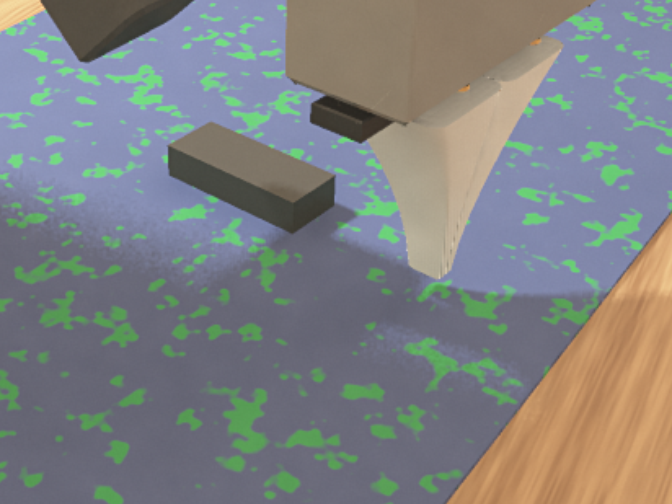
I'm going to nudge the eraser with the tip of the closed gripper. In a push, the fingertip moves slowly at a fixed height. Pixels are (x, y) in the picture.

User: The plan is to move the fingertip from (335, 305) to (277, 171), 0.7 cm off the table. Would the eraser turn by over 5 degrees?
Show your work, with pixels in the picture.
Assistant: In the picture, it goes mostly up.
The center of mass is at (250, 175).
The push's line passes right of the center of mass.
Pushing up, right of the center of mass, turns it counterclockwise.
Answer: Yes
